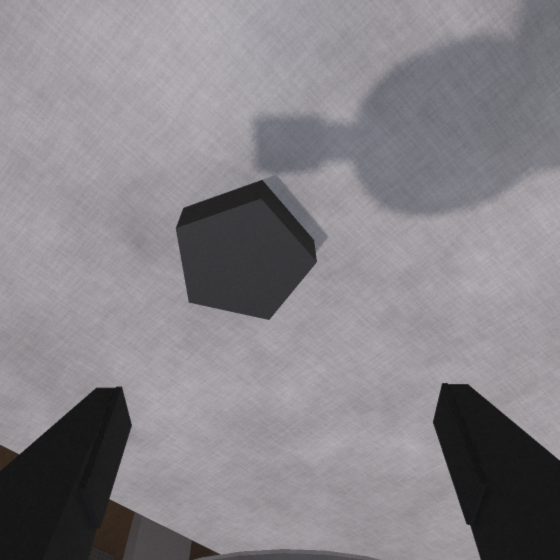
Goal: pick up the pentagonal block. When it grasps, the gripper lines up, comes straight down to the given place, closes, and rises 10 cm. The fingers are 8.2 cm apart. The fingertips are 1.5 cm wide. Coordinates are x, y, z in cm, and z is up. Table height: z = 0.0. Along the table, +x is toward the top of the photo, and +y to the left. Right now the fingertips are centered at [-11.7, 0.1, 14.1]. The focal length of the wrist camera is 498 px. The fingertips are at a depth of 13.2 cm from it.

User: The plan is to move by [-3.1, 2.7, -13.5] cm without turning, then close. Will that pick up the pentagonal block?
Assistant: No.

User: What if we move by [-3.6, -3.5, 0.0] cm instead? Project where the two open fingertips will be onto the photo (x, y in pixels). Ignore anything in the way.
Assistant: [263, 486] and [532, 484]

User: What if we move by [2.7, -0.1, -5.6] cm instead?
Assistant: [158, 220] and [406, 218]

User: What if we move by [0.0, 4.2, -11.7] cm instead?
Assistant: [101, 212] and [278, 210]

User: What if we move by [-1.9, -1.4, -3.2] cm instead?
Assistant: [201, 371] and [442, 368]

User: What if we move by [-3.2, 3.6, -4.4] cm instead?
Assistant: [75, 375] and [293, 373]

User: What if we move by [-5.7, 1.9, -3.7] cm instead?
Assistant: [126, 434] and [336, 432]
